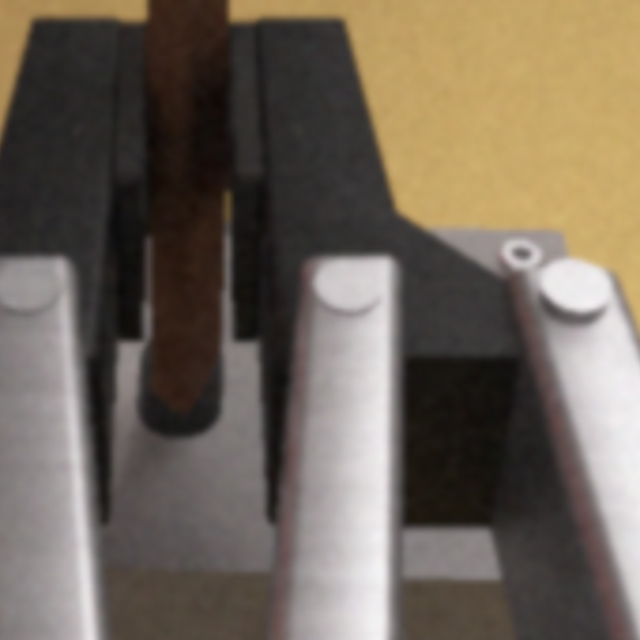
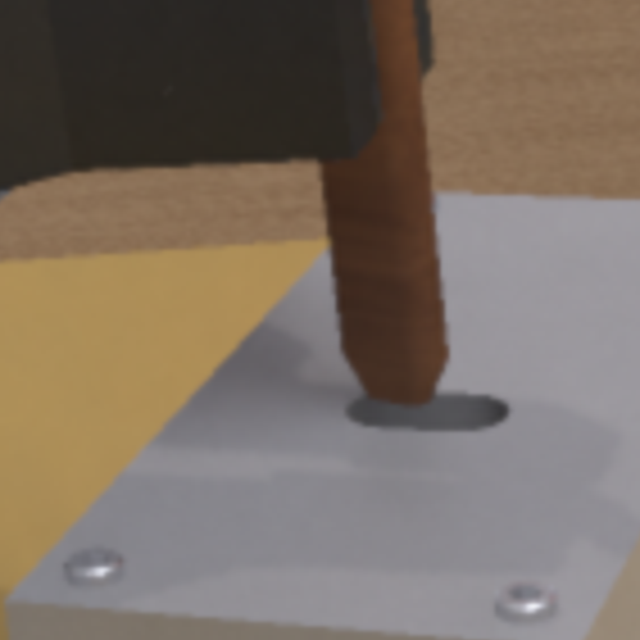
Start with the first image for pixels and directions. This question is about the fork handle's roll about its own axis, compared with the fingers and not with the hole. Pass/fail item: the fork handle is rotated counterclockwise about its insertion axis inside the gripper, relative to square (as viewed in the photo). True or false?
False
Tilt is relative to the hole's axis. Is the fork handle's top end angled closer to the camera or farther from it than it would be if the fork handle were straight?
It's angled closer to the camera.
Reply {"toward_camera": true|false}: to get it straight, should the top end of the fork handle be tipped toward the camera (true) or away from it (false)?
{"toward_camera": false}
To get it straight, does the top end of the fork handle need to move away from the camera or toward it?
Away
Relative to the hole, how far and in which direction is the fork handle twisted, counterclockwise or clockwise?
It's twisted 22° clockwise.
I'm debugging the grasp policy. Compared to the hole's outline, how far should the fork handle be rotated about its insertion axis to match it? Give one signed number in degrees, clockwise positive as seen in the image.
-22°
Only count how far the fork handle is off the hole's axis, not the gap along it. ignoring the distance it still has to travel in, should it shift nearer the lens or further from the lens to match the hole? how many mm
further from the lens, 2.2 mm
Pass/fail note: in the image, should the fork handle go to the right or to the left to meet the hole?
To the left
